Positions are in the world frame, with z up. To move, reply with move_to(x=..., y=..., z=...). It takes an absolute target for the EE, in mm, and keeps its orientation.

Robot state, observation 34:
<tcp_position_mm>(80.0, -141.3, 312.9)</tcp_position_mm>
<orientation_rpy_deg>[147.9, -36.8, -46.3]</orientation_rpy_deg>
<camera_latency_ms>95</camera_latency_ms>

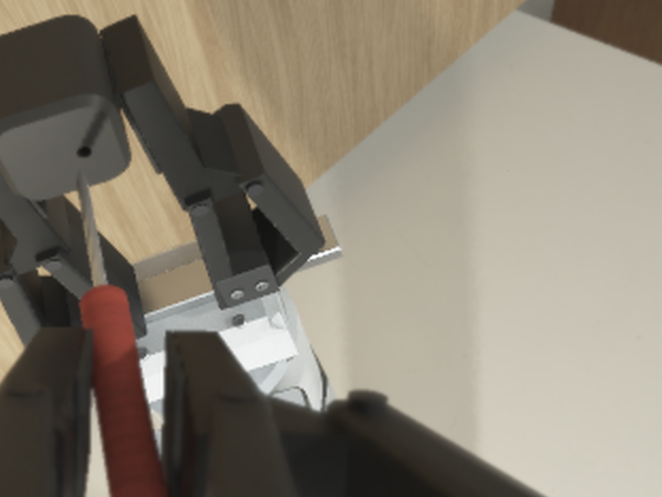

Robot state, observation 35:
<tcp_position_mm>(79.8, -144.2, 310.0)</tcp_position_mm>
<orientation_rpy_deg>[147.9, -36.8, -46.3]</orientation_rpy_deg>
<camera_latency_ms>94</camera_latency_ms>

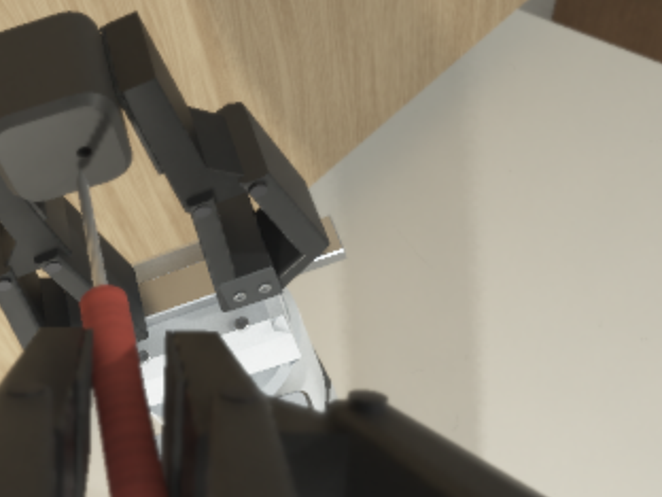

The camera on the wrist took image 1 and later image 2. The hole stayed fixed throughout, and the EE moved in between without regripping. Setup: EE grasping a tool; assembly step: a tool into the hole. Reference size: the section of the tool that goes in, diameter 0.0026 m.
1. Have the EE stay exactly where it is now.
move_to(x=79.8, y=-144.2, z=310.0)

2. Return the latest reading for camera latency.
94 ms
